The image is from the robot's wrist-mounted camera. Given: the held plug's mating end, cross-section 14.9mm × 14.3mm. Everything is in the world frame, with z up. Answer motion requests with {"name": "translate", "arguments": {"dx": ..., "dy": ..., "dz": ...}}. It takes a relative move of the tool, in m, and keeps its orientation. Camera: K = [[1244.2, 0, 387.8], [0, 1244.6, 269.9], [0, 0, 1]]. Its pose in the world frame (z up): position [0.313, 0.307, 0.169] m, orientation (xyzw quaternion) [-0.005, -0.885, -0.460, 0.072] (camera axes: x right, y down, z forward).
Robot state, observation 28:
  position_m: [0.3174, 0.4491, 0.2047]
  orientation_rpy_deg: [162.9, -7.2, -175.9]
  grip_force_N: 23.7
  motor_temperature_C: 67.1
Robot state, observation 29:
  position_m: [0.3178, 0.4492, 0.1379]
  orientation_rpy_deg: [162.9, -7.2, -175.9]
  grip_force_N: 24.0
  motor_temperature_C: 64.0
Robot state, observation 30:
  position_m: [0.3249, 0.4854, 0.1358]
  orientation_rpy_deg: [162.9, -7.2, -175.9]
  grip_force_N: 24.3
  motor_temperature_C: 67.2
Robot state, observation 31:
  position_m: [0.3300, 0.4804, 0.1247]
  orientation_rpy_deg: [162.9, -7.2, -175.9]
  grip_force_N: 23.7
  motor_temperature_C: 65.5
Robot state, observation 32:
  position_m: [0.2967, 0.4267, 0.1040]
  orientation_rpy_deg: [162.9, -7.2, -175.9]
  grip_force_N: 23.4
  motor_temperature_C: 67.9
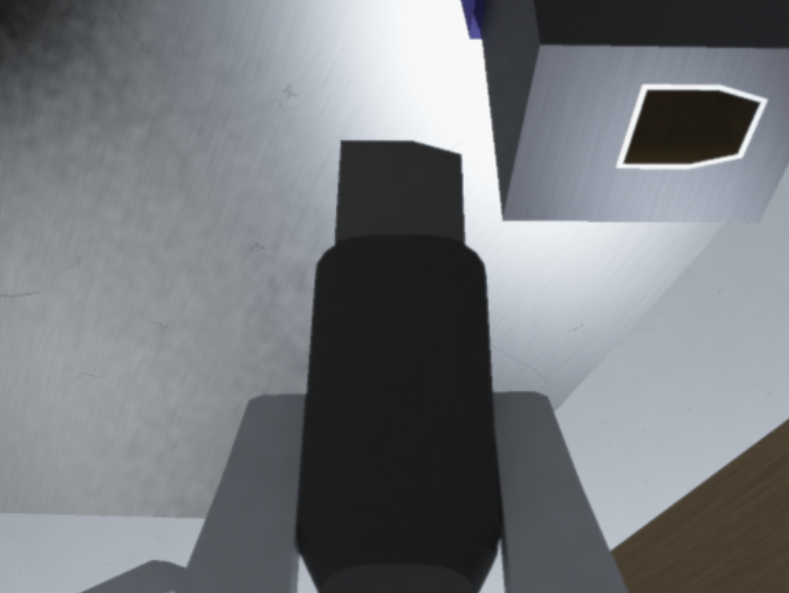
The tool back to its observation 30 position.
{"name": "translate", "arguments": {"dx": 0.0282, "dy": 0.0587, "dz": 0.0318}}
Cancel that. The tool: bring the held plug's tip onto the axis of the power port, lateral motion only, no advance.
{"name": "translate", "arguments": {"dx": -0.0384, "dy": -0.0008, "dz": 0.0036}}
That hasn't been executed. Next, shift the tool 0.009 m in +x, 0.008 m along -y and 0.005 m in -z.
{"name": "translate", "arguments": {"dx": 0.0090, "dy": -0.0080, "dz": -0.0050}}
